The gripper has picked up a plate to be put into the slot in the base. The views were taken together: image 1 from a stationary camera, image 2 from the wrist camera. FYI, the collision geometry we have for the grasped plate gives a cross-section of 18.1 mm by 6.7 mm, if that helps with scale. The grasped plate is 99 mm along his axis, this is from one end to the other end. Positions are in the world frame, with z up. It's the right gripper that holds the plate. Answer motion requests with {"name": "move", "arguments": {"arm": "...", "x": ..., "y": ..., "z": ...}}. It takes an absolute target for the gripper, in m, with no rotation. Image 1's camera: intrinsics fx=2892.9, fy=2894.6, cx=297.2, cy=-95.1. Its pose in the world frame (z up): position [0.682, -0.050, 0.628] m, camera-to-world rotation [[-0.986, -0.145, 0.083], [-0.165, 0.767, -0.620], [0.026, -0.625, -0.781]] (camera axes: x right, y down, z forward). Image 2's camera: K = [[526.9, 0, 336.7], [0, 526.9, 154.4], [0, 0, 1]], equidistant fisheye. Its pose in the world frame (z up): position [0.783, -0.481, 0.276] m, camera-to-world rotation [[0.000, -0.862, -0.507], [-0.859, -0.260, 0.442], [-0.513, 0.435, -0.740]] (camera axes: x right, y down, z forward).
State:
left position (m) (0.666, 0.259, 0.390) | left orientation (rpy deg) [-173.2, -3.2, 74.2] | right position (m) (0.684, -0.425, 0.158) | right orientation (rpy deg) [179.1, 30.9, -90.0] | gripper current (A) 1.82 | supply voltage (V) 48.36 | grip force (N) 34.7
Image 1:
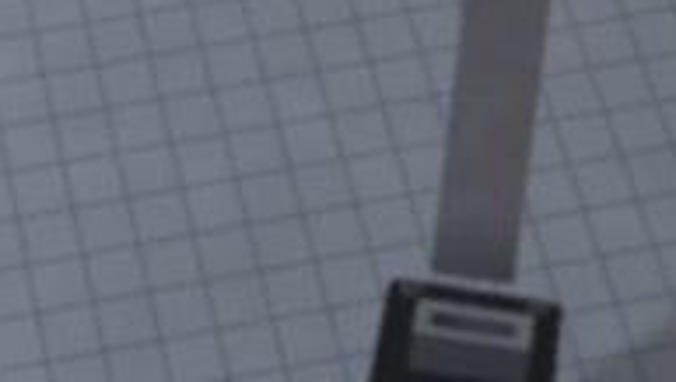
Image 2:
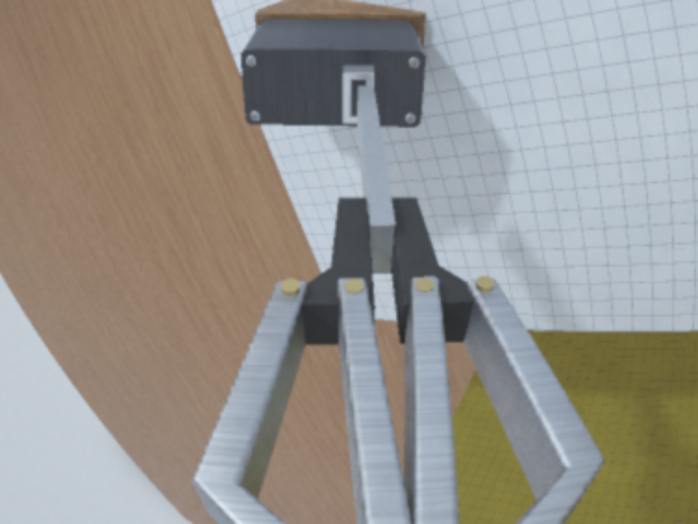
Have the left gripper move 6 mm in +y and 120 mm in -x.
{"name": "move", "arguments": {"arm": "left", "x": 0.546, "y": 0.265, "z": 0.390}}
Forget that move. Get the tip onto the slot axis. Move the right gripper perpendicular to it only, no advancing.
{"name": "move", "arguments": {"arm": "right", "x": 0.682, "y": -0.422, "z": 0.159}}
